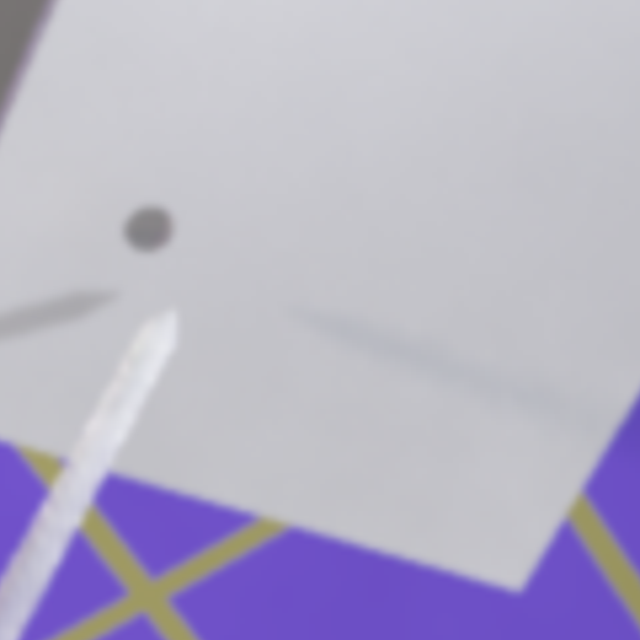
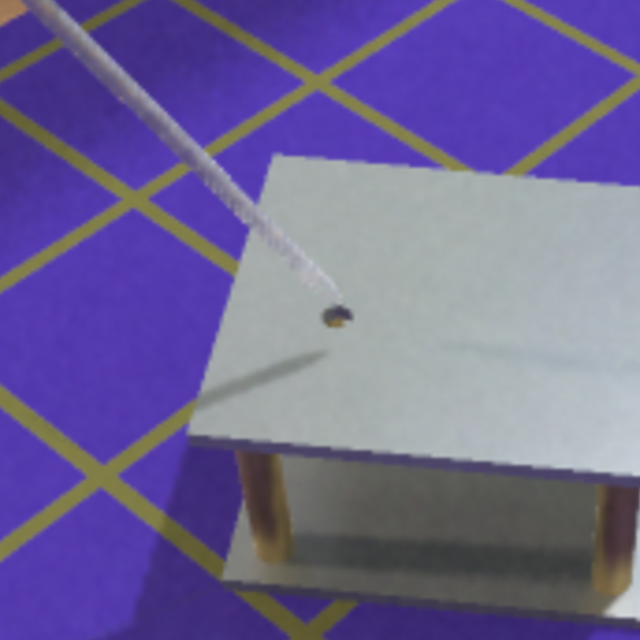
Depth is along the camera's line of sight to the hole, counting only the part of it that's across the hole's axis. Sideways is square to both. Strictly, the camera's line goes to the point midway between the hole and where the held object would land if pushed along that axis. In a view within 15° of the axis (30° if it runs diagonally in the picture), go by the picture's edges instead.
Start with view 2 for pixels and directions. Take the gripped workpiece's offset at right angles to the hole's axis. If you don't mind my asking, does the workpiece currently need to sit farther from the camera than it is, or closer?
farther
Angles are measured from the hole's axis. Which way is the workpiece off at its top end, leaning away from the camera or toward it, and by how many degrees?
Toward the camera, 3°
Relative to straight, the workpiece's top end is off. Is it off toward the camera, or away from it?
toward
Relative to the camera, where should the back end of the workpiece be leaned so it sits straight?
Away from the camera
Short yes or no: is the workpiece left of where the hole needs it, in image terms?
No
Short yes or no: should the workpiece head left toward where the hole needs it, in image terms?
Yes
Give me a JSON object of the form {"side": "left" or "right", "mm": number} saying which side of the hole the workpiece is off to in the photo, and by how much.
{"side": "right", "mm": 1}
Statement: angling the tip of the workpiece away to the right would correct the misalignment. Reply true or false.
false
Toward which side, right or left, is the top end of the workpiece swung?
left
